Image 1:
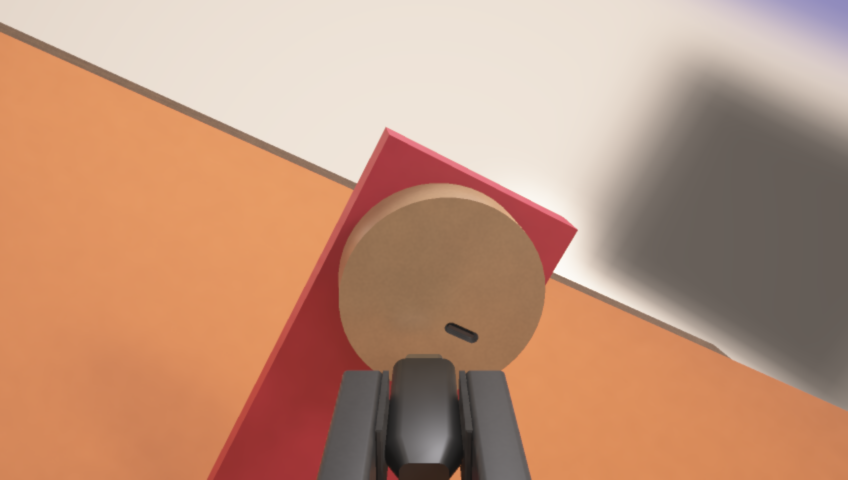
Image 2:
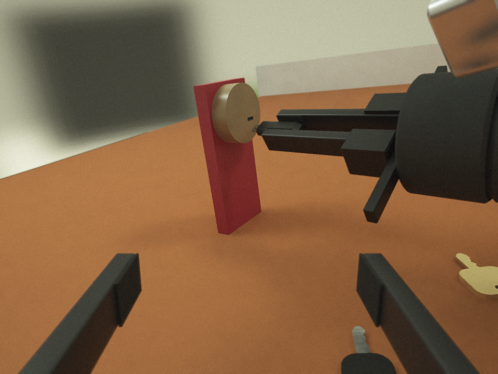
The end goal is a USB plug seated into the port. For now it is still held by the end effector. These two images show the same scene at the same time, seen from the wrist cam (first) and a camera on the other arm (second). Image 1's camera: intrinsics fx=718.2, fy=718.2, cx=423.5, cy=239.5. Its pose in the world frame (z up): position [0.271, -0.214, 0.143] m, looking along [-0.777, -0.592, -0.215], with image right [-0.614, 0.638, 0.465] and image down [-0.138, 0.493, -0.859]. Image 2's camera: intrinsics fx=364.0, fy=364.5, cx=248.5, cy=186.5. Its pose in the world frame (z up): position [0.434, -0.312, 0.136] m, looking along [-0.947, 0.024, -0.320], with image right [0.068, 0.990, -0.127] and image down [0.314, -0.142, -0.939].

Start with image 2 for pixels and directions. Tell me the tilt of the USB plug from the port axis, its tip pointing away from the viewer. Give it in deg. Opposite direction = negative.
7
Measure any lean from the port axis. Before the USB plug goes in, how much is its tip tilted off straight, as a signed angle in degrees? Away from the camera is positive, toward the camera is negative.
+7°
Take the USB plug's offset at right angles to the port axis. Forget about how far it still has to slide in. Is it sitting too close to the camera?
Yes
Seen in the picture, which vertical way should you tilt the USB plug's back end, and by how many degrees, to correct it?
Up, 2°
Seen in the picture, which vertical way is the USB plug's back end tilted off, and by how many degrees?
Down, 2°
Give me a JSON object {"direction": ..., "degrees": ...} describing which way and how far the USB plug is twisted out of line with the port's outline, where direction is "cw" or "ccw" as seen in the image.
{"direction": "ccw", "degrees": 28}
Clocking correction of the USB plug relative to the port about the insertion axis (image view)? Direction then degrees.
CW 28 deg
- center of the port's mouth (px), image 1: (461, 332)
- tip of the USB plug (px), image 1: (424, 358)
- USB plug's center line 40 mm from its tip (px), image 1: (424, 457)
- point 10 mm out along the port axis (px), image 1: (469, 352)
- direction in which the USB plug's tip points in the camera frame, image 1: [0.00, -0.25, 0.97]
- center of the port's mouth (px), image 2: (250, 118)
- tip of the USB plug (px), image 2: (254, 128)
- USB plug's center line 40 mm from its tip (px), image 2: (295, 129)
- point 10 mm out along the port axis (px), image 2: (260, 118)
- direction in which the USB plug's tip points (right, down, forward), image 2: [-0.74, -0.13, 0.66]
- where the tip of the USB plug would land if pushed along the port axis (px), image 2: (246, 128)
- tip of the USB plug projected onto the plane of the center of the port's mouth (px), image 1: (419, 342)
